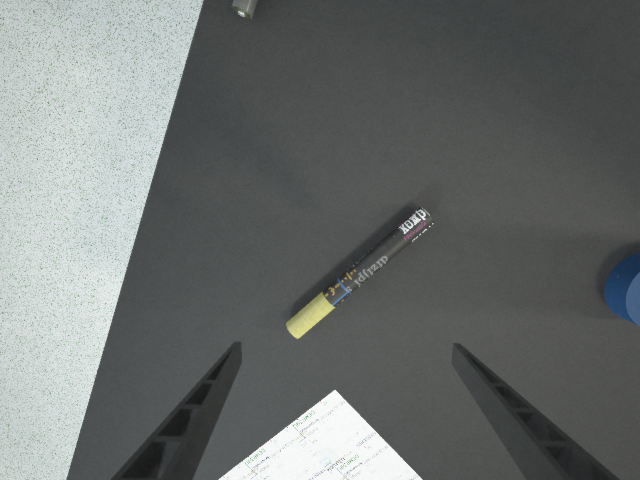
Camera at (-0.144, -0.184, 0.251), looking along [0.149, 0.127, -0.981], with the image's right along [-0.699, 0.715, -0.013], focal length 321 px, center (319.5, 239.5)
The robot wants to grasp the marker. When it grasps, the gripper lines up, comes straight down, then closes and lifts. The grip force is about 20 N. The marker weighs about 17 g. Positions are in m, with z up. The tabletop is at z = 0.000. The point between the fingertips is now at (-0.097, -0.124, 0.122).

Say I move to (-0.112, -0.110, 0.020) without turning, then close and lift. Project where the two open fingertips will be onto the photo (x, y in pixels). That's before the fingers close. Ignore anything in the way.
(302, 277) and (425, 277)

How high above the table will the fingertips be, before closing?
0.020 m

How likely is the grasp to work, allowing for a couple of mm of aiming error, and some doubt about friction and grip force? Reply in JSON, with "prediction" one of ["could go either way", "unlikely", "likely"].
{"prediction": "unlikely"}
